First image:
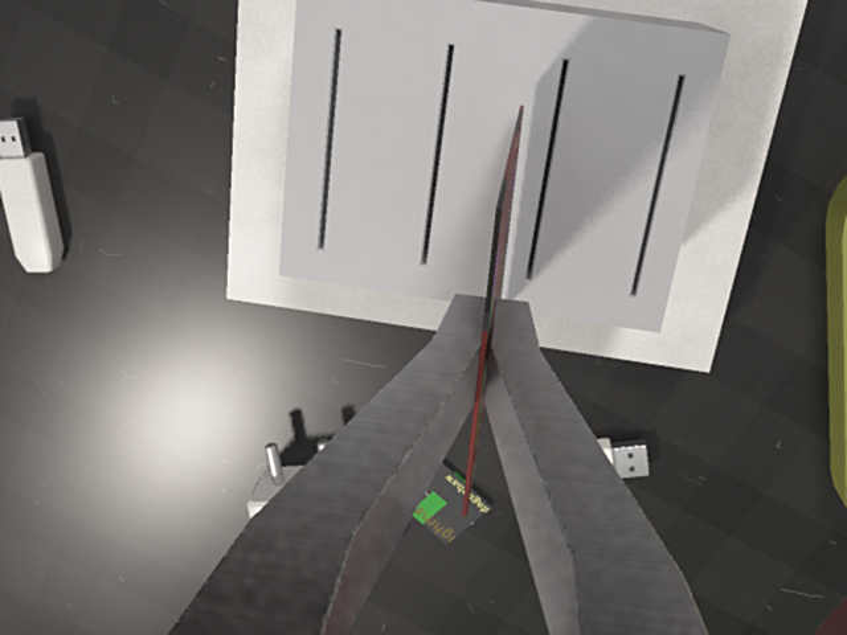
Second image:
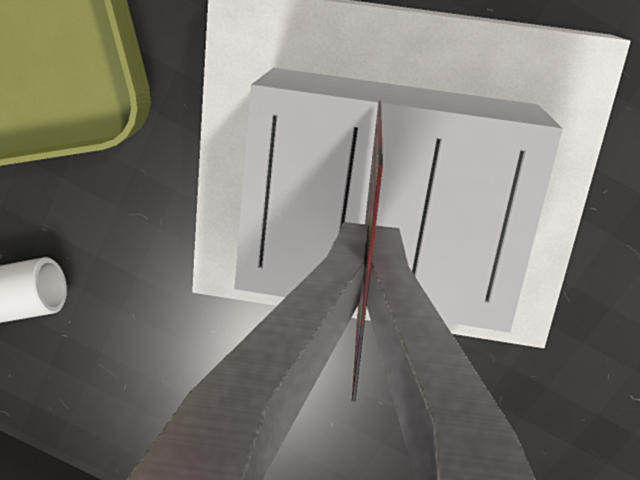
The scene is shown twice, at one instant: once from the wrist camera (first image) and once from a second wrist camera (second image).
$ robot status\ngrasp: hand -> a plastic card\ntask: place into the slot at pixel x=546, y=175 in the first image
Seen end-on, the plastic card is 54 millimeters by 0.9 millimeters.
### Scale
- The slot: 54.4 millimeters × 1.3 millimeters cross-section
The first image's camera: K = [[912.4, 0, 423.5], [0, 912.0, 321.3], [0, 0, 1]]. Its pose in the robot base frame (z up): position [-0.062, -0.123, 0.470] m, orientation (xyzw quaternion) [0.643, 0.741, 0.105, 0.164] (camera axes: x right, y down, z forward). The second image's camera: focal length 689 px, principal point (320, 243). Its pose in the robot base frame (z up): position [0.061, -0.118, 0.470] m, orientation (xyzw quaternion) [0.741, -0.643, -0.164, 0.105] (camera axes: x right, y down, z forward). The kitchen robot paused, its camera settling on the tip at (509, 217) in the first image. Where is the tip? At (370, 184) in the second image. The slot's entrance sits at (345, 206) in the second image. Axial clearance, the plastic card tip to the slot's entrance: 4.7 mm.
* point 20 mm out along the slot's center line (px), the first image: (547, 194)
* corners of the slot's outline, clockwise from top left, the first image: (562, 64), (567, 65), (531, 276), (526, 275)
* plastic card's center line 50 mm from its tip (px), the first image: (495, 291)
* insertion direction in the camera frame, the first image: [0.11, -0.37, 0.92]
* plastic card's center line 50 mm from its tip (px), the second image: (368, 234)
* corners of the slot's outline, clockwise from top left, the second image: (353, 130), (357, 130), (336, 276), (333, 275)
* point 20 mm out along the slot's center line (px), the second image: (340, 226)
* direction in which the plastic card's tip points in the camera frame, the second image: [0.08, -0.34, 0.94]
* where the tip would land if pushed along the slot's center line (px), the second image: (371, 180)
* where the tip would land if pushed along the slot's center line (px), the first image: (509, 212)
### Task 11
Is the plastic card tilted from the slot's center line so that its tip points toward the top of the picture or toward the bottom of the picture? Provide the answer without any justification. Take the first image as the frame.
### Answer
up
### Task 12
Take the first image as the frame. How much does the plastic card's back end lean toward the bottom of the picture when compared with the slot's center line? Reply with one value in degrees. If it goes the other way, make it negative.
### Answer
2
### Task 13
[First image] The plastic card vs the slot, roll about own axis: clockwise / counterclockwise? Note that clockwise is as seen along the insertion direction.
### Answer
counterclockwise
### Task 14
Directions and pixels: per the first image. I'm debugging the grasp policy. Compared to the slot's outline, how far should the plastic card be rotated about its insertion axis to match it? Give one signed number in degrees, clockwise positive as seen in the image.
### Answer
2°
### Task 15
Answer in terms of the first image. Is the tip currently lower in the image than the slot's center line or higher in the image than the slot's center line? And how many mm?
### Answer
lower, 9 mm
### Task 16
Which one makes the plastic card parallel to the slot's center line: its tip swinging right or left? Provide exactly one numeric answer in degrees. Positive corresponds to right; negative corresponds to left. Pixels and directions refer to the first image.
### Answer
-2
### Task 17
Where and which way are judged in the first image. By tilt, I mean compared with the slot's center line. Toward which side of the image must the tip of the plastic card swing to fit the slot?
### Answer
Left
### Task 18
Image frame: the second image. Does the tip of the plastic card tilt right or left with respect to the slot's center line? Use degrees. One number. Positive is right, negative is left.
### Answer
-1
